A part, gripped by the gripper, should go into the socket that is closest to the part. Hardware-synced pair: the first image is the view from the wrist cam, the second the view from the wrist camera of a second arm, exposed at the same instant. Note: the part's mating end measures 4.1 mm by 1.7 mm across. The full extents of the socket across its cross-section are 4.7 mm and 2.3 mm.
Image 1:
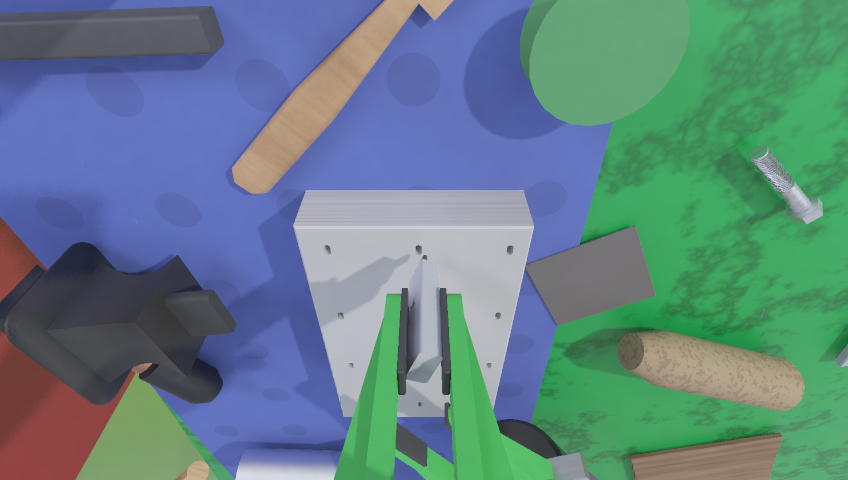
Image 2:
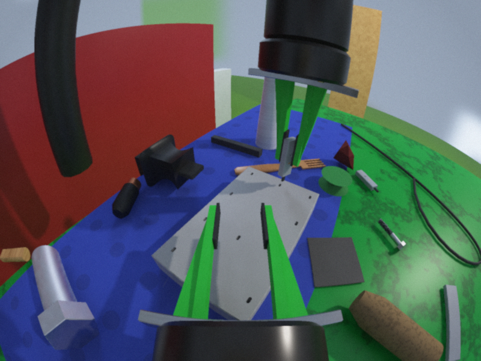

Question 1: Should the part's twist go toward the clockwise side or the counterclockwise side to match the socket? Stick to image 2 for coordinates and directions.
counterclockwise

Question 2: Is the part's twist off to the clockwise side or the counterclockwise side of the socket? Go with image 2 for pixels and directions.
clockwise

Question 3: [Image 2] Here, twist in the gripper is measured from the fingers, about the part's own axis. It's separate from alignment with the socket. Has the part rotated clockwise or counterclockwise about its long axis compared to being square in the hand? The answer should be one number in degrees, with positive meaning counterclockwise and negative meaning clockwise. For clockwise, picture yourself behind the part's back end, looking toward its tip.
-21

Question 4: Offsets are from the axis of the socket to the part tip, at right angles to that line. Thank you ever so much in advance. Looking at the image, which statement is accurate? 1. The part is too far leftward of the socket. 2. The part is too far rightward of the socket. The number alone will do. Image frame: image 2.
2

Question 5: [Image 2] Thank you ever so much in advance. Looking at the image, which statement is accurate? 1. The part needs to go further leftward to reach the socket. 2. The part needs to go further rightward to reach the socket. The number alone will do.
1

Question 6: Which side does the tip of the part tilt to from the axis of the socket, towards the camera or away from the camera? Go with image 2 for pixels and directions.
Towards

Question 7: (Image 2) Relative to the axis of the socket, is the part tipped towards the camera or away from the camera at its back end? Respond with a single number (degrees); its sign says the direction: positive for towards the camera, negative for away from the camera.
-4
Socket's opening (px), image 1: (418, 250)
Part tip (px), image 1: (423, 259)
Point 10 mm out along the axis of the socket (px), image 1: (418, 270)
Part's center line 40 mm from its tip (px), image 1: (423, 355)
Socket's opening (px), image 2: (279, 185)
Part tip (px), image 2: (282, 180)
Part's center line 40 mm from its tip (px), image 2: (290, 143)
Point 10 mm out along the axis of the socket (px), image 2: (281, 177)
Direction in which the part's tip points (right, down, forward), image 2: [-0.06, 0.81, 0.58]
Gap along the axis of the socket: 0.006 m
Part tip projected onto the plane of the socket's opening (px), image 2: (281, 185)
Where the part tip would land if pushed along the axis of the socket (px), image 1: (423, 247)

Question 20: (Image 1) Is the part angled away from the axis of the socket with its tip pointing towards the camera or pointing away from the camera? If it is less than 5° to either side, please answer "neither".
neither

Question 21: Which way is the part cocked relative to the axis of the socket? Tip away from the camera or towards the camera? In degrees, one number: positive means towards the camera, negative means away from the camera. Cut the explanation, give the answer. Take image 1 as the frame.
-4
